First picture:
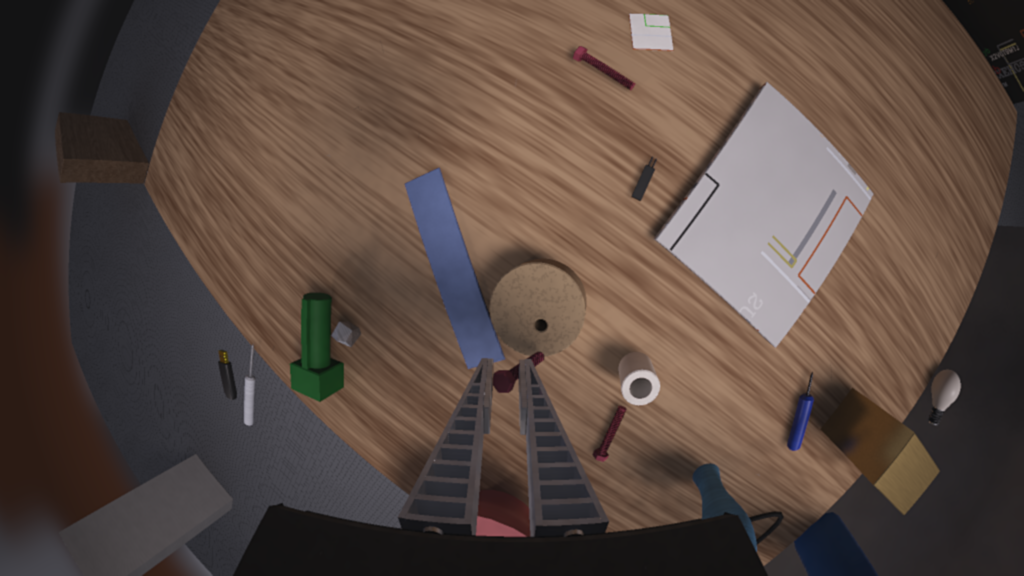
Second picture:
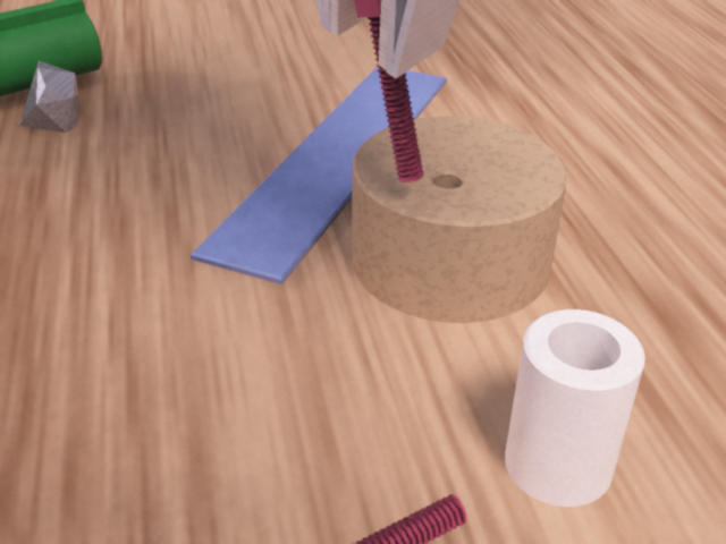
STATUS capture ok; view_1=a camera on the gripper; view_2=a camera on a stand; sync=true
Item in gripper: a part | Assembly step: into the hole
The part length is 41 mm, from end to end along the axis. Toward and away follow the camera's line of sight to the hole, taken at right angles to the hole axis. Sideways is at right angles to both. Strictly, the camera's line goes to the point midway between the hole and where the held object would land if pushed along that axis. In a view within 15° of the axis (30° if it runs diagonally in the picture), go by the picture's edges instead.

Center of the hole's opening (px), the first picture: (540, 325)
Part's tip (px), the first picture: (539, 356)
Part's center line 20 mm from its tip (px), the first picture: (522, 368)
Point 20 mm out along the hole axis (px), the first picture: (534, 335)
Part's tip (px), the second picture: (411, 177)
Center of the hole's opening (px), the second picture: (447, 179)
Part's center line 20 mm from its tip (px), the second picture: (395, 89)
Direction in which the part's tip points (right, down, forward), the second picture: [0.19, 0.88, 0.43]
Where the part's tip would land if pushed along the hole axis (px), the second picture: (409, 205)
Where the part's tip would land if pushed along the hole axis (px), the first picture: (541, 352)
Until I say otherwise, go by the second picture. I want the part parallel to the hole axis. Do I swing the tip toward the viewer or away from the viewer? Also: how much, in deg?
10° away
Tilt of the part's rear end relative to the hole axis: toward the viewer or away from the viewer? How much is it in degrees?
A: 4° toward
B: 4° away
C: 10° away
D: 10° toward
C
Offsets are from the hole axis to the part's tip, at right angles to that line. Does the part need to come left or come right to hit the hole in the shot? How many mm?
Right, 8.3 mm
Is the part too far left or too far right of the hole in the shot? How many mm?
Left, 8.3 mm
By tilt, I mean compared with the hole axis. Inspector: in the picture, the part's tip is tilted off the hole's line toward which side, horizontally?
Right
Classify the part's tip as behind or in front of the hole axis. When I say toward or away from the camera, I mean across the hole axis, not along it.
In front
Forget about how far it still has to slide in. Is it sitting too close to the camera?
Yes
